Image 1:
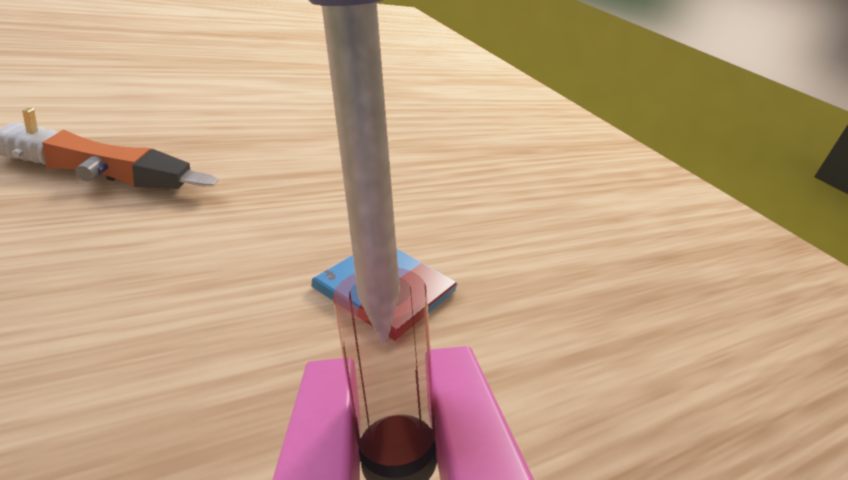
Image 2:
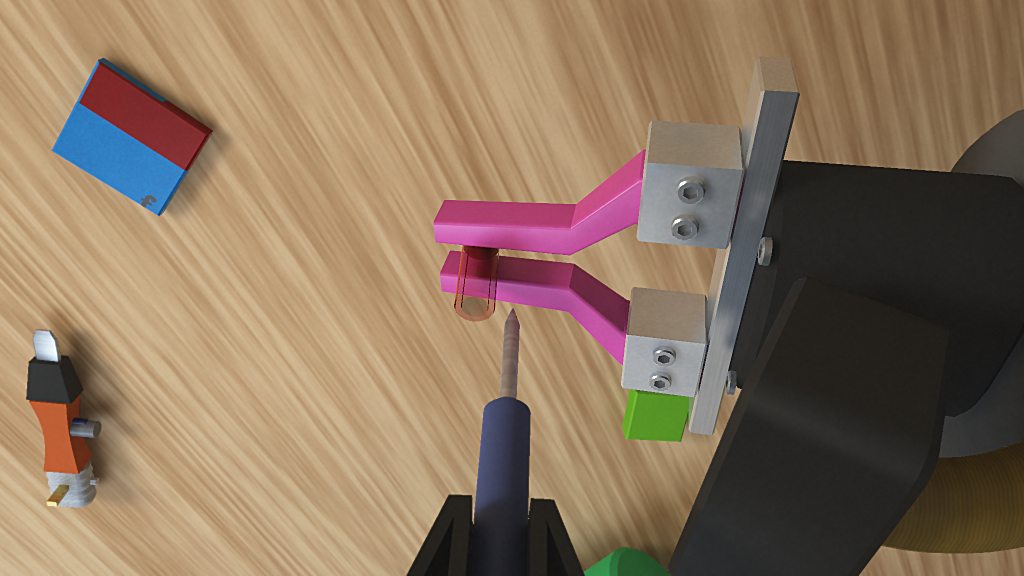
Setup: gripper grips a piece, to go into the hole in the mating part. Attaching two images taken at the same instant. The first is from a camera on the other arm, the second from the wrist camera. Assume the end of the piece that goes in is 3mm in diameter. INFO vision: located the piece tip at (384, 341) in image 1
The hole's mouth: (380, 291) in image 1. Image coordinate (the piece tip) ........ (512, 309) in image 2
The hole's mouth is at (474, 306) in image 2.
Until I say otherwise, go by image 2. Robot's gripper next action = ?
Shift the piece 7.6 mm left. Then guide it straight in.
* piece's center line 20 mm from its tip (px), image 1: (356, 74)
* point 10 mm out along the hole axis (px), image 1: (368, 188)
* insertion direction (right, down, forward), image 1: [0.05, 0.86, 0.50]
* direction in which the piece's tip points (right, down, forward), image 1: [0.05, 0.87, 0.50]
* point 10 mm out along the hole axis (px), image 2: (470, 343)
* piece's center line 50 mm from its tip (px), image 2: (499, 545)
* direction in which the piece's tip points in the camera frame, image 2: [0.04, -0.66, 0.75]
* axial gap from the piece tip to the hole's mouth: 0.8 mm
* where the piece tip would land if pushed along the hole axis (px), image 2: (513, 306)
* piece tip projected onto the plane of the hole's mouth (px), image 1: (384, 349)
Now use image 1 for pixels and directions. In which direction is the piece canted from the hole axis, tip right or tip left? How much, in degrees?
left, 1 deg
